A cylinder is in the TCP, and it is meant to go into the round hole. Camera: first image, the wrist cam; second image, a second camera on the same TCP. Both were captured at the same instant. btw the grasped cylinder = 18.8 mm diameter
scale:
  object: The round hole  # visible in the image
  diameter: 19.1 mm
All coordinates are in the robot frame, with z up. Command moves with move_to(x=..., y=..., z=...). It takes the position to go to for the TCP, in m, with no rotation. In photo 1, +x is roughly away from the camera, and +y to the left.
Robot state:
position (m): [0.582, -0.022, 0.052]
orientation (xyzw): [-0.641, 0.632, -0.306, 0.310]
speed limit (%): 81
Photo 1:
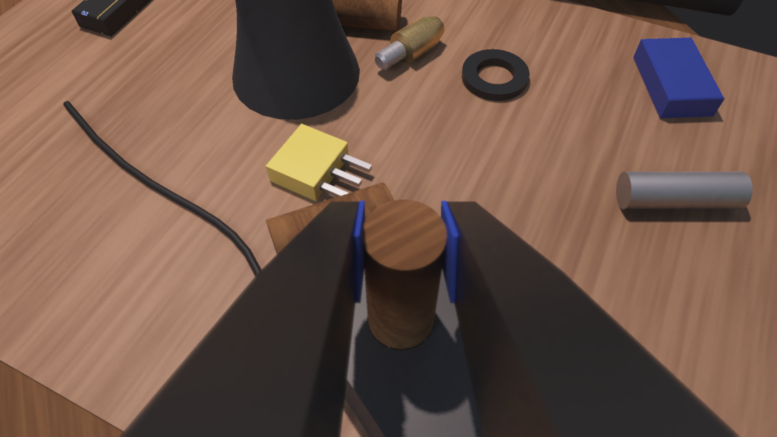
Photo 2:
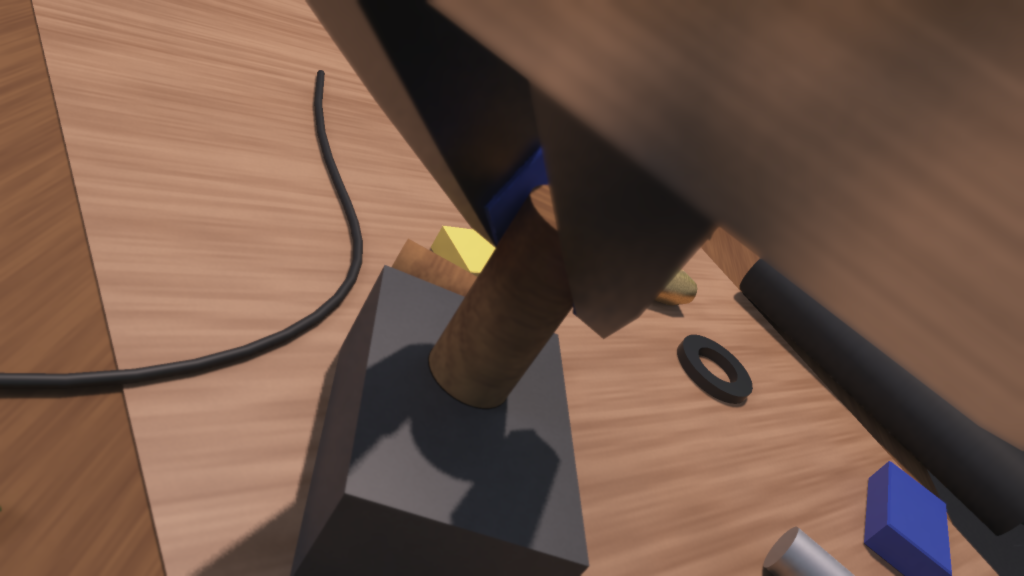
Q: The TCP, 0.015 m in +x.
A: move_to(x=0.597, y=-0.022, z=0.052)
